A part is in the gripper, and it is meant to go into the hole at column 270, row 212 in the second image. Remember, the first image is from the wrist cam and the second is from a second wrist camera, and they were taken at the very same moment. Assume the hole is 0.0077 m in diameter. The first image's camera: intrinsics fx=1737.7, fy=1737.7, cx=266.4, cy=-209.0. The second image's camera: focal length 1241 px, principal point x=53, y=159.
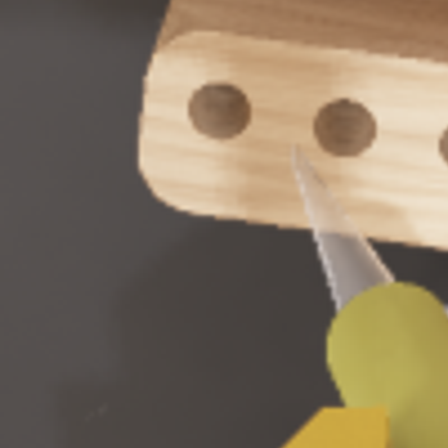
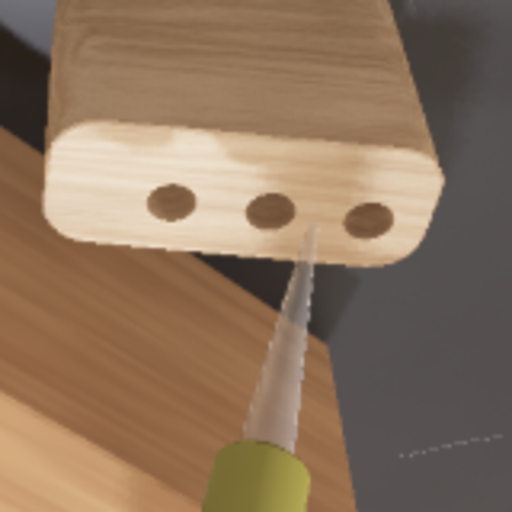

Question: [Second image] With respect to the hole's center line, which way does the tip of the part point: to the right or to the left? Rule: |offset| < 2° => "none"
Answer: right
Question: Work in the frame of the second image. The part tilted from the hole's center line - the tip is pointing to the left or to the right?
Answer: right
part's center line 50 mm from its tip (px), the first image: x=408, y=381
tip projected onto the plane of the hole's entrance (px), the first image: x=296, y=134
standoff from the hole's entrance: 4.1 mm
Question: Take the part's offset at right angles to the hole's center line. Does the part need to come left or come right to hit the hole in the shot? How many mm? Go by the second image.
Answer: Left, 5.9 mm
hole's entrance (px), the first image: x=345, y=128
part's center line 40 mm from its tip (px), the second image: x=265, y=449
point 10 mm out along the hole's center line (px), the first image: x=342, y=169
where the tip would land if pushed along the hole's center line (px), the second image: x=309, y=207
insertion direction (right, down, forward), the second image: [0.03, -0.65, 0.76]
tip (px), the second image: x=313, y=226
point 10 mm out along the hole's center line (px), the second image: x=277, y=259
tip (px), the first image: x=294, y=150
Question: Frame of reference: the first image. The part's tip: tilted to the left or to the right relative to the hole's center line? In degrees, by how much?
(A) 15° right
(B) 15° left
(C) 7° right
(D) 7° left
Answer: B
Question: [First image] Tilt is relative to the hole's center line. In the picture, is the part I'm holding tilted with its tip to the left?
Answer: Yes
